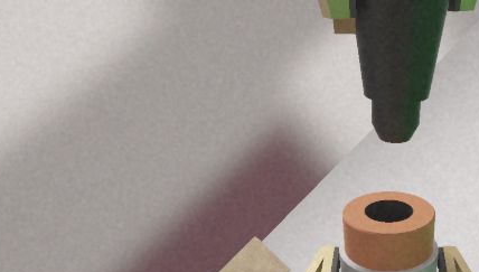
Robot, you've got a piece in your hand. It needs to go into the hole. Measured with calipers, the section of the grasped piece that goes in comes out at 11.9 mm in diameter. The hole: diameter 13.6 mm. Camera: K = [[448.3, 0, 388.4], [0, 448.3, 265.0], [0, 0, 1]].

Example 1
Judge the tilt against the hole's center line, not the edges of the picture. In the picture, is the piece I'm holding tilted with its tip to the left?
Yes
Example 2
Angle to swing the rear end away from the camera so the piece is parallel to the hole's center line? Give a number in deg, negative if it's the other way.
+1
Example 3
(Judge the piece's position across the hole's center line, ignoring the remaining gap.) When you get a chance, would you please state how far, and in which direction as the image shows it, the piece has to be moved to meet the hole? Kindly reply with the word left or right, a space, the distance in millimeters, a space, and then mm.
left 1.5 mm
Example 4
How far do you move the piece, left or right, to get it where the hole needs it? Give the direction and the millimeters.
1.5 mm left
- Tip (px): (394, 137)
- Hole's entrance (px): (388, 210)
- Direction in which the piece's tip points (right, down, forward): [-0.03, 0.81, 0.58]
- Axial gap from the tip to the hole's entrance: 0.0202 m
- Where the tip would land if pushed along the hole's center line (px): (394, 209)
